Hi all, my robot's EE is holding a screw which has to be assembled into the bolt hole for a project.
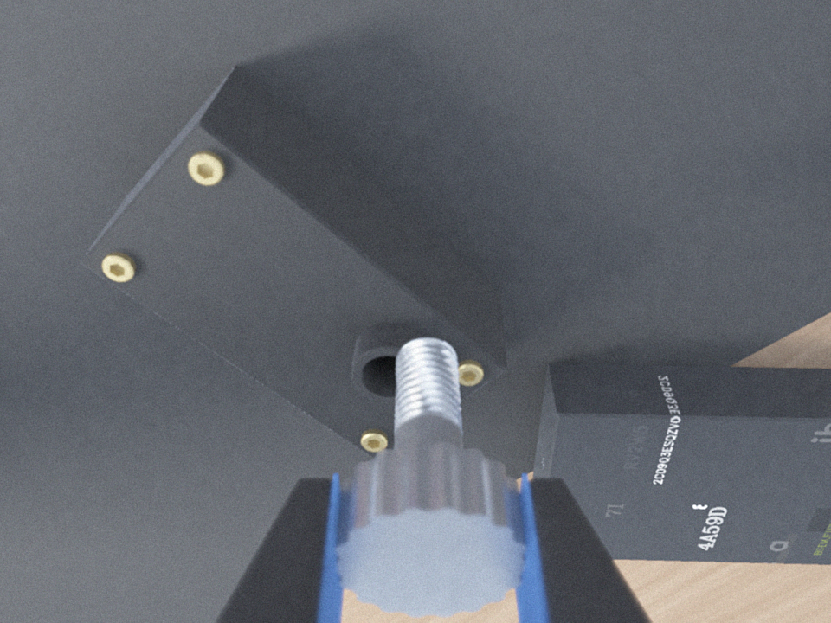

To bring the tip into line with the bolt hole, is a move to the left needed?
yes
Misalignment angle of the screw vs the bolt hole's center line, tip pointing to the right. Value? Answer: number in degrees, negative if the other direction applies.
-1.9
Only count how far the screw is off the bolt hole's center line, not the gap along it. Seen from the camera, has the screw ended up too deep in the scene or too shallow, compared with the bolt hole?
Too shallow
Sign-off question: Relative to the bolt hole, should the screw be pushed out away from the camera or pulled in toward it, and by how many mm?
Out away from the camera, 15.0 mm
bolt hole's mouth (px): (388, 377)
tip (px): (427, 358)
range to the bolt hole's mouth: 14.0 cm
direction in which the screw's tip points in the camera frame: [0.00, -0.63, 0.78]
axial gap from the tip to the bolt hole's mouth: 11.6 mm
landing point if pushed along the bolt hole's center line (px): (428, 315)
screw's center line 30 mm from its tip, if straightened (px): (422, 509)
